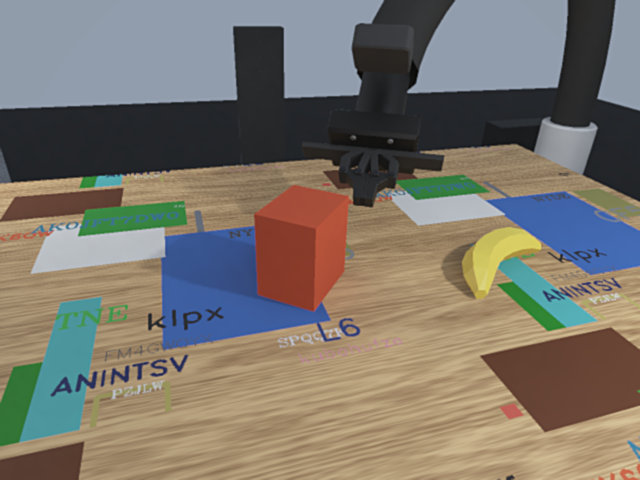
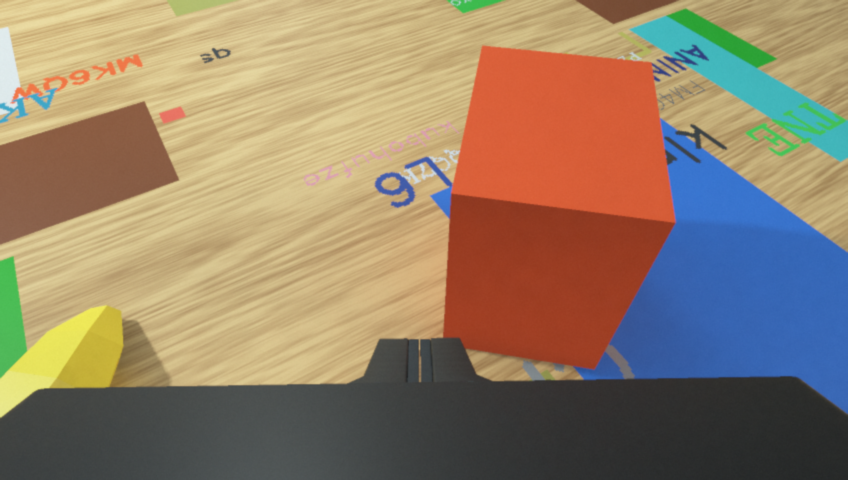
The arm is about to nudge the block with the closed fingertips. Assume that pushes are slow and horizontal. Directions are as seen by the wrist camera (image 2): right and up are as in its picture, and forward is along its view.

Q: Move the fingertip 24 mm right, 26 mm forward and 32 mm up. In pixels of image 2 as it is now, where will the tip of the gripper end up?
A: (510, 229)

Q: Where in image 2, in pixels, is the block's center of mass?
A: (540, 212)

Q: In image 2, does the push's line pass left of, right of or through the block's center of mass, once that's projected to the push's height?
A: Through it

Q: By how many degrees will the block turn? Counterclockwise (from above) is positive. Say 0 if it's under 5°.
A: 0

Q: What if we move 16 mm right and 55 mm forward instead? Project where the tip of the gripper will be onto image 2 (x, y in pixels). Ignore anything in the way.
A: (471, 328)

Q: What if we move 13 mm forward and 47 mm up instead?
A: (420, 167)

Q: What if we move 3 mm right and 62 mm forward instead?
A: (431, 325)
